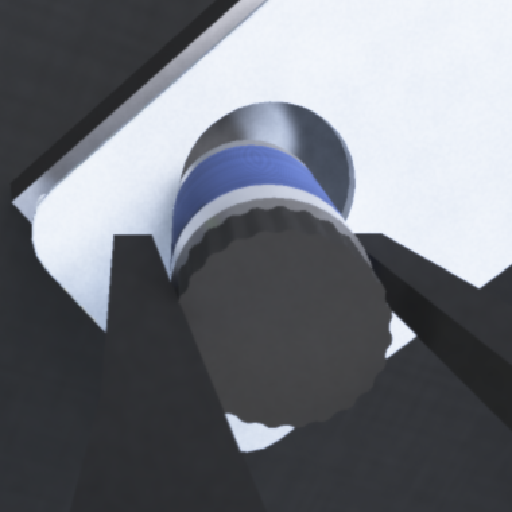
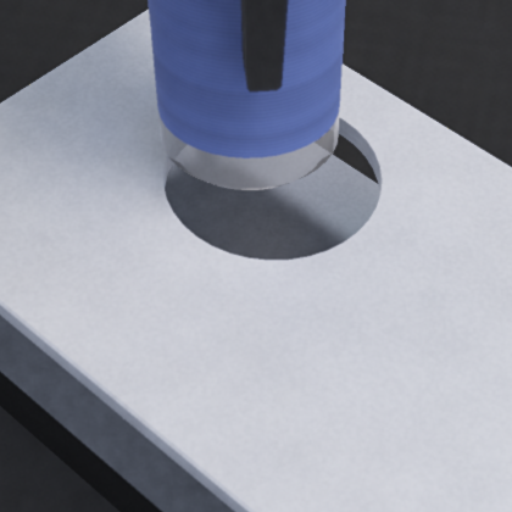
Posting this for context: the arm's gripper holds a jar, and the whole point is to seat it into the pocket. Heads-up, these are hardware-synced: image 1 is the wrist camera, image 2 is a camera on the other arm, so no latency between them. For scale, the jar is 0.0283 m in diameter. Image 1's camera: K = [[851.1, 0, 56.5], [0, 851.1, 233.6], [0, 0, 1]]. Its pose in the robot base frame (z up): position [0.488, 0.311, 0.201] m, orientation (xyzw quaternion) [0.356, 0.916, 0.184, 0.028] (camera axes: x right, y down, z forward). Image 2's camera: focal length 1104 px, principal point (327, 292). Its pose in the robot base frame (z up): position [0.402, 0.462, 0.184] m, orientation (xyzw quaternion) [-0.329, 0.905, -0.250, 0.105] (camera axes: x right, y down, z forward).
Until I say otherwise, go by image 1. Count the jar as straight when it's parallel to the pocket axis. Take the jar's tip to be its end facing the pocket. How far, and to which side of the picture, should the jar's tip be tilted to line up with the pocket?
8° to the left

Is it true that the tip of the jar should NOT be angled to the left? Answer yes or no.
no

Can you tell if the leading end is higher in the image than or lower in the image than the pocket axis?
Lower

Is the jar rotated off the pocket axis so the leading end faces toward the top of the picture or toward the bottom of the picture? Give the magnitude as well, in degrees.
0°

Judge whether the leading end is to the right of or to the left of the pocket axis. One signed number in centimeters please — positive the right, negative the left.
-0.48
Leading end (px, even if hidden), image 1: (245, 209)
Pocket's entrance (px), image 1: (267, 189)
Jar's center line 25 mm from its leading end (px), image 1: (255, 244)
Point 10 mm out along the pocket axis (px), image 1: (279, 201)
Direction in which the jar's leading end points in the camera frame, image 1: [0.14, -0.27, 0.95]
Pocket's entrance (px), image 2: (273, 175)
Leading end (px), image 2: (250, 141)
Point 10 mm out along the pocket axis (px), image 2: (274, 130)
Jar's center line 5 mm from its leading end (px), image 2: (249, 116)
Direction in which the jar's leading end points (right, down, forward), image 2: [-0.03, 0.70, 0.71]
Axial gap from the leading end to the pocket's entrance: 0.31 cm
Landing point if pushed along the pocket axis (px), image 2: (250, 154)
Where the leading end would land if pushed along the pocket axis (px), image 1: (242, 205)
